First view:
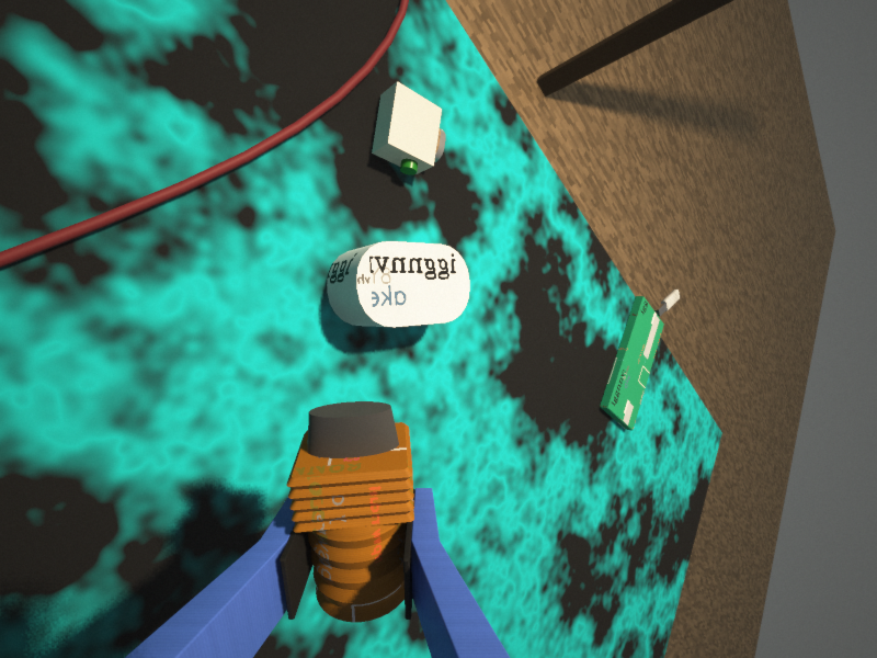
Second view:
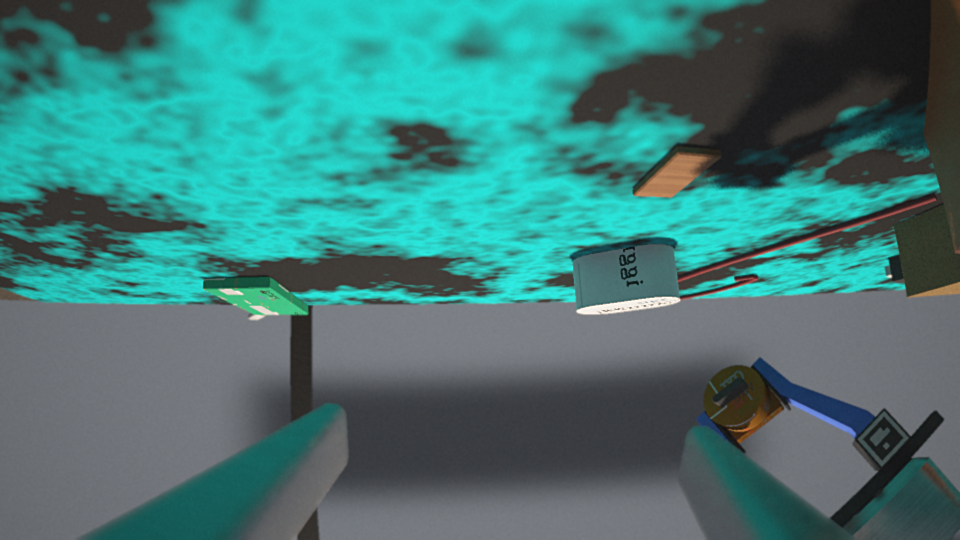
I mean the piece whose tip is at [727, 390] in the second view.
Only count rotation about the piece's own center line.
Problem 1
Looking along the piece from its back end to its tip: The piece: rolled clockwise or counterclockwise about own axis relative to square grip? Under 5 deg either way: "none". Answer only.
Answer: Counterclockwise
